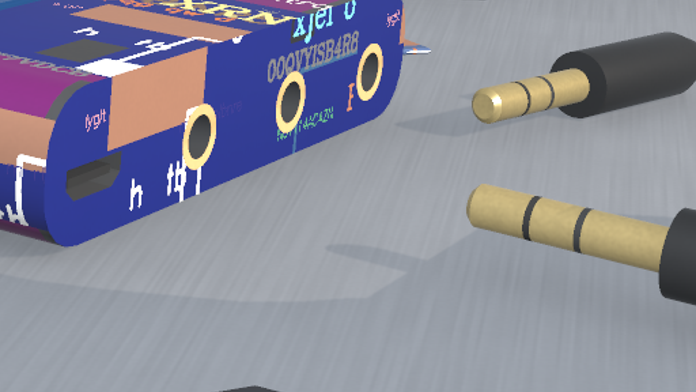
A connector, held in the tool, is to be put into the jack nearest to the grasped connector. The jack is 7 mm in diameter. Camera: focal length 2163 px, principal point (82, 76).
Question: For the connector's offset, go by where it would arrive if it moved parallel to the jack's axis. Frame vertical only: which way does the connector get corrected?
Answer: Toward the top

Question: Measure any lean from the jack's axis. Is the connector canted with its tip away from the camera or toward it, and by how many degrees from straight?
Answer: Tip away from the camera, 2.3°
